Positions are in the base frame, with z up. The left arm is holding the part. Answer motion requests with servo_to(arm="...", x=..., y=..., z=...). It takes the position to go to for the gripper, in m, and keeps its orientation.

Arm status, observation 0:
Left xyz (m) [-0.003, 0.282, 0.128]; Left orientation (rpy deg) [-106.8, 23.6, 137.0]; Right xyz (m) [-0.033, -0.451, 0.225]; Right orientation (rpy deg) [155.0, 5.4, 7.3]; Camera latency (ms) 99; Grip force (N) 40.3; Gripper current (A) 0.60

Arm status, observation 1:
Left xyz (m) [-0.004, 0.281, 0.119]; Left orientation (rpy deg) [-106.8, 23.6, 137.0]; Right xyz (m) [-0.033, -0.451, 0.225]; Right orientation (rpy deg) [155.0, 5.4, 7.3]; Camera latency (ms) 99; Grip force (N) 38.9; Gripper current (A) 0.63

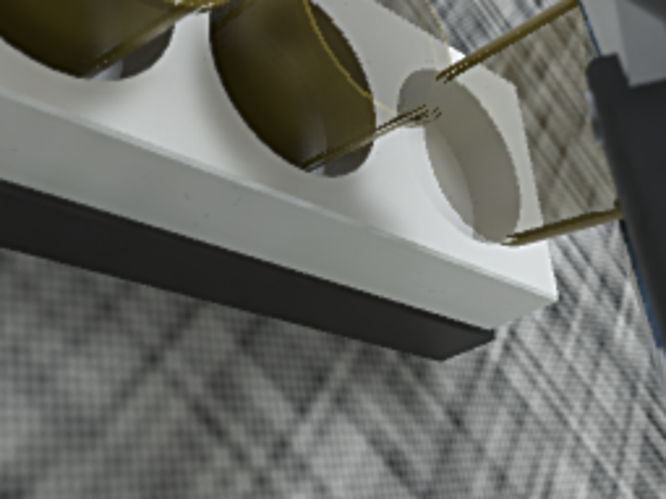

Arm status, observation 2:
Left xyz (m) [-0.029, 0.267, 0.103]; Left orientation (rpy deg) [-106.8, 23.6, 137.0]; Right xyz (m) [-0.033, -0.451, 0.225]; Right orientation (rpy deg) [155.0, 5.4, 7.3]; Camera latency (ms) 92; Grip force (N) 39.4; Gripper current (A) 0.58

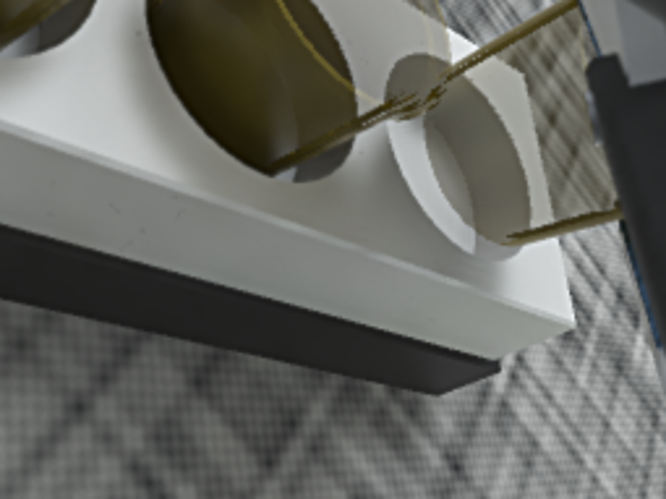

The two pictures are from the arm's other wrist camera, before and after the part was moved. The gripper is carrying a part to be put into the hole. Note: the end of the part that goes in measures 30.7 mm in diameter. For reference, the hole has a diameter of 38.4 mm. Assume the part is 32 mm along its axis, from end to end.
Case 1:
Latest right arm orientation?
[155.0, 5.4, 7.3]
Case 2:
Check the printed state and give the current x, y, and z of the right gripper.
[-0.033, -0.451, 0.225]
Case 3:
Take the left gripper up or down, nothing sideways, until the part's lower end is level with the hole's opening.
servo_to(arm="left", x=-0.029, y=0.267, z=0.093)
